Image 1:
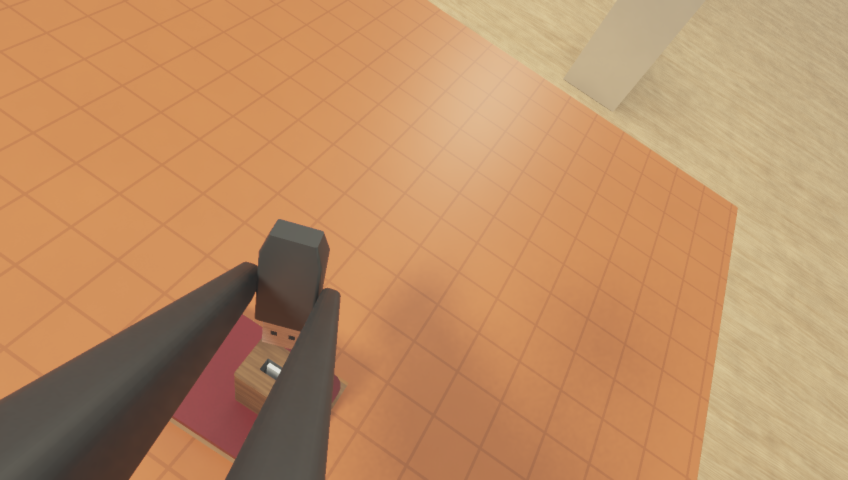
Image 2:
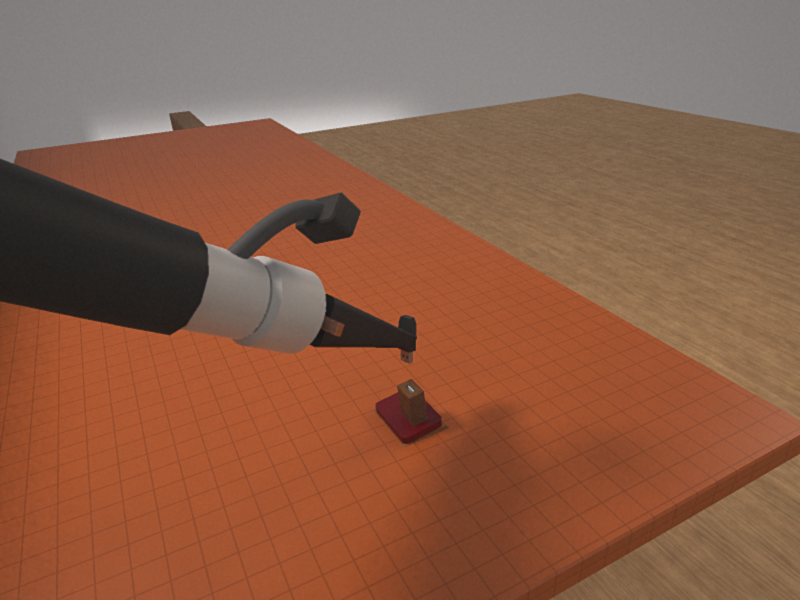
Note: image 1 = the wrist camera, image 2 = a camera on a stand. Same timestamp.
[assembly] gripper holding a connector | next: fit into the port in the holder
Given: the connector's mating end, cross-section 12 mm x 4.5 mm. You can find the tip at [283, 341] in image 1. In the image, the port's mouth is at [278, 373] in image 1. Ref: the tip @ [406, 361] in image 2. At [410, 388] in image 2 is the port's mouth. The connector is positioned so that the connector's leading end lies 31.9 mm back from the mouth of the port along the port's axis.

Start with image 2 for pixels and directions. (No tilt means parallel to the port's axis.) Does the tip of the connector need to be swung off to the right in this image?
Yes.

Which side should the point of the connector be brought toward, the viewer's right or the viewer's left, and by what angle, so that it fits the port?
The viewer's right, 9°

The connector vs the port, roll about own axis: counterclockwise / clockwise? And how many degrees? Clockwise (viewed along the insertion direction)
counterclockwise, 16°

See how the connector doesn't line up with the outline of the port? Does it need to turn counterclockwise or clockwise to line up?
clockwise

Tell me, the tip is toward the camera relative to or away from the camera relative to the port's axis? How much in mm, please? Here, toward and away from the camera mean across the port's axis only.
away, 1.2 mm

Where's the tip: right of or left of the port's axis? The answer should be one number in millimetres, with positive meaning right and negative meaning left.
0.4

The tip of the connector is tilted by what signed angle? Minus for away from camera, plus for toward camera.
+16°

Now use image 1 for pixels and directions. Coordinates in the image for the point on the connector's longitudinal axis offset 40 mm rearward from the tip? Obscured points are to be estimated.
[295, 245]

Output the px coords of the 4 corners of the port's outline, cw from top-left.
[268, 358], [297, 377], [289, 389], [259, 369]

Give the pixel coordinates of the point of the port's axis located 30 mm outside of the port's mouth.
[284, 347]

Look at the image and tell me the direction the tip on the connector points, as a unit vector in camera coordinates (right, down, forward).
[-0.25, 0.73, 0.64]

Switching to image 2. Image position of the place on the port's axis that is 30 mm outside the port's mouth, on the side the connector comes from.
[406, 364]

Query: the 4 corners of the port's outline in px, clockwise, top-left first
[404, 386], [409, 384], [415, 390], [411, 392]

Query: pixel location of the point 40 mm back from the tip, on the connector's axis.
[407, 321]

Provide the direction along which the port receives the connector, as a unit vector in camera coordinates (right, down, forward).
[0.13, 0.84, 0.52]

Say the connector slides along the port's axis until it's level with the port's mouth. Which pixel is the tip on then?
[410, 387]

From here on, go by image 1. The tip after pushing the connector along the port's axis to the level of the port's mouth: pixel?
[277, 369]

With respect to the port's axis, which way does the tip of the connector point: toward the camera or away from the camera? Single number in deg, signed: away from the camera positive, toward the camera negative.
-18
